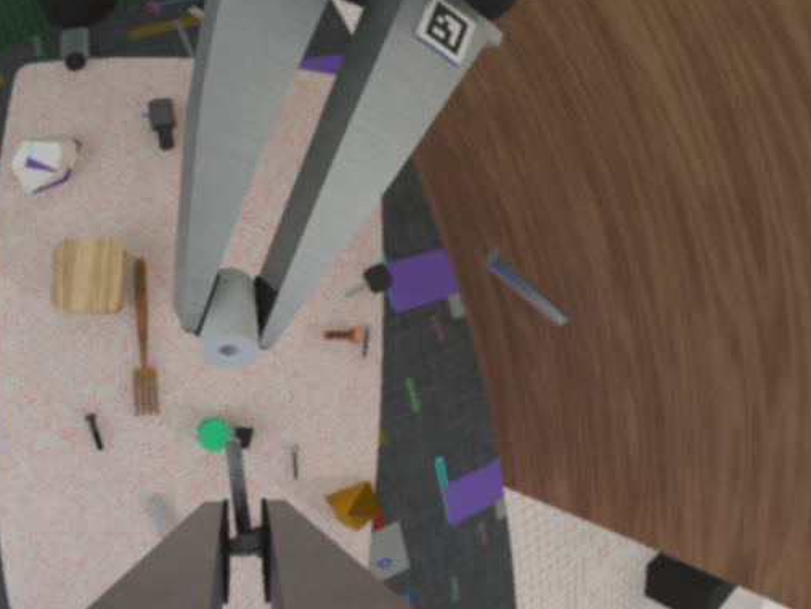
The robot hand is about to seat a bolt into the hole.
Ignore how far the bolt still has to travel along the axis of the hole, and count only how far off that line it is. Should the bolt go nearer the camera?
Yes
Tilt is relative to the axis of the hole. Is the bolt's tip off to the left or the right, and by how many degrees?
The left, 4°
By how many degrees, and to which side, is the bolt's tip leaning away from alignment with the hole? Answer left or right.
4 degrees, left
